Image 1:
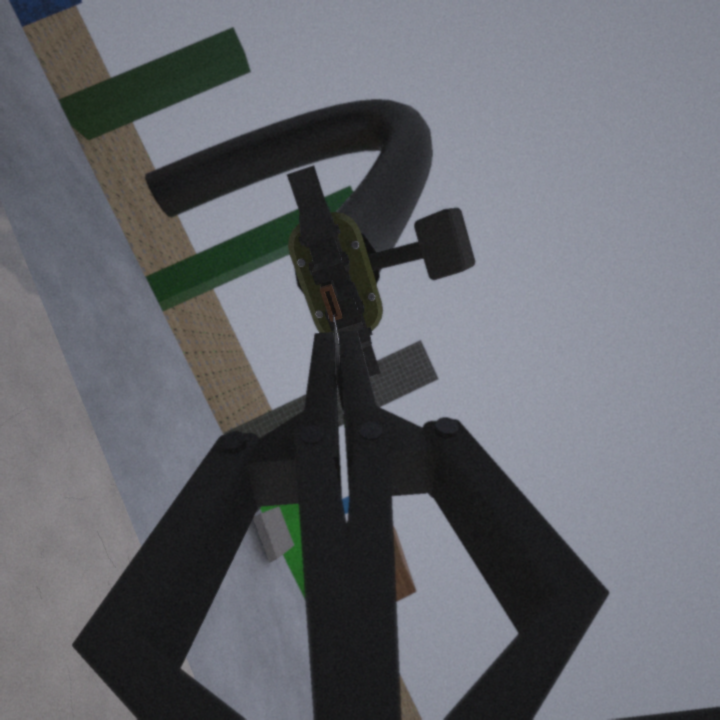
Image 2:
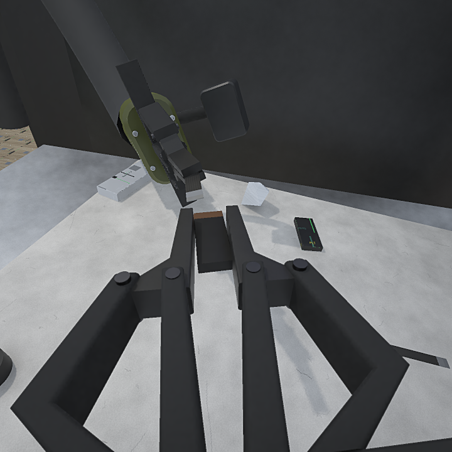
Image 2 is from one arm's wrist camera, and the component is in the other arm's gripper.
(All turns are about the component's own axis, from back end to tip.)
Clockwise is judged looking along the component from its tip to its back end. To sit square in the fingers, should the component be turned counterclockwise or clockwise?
counterclockwise
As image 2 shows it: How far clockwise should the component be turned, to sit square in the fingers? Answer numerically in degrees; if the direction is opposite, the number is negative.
-7
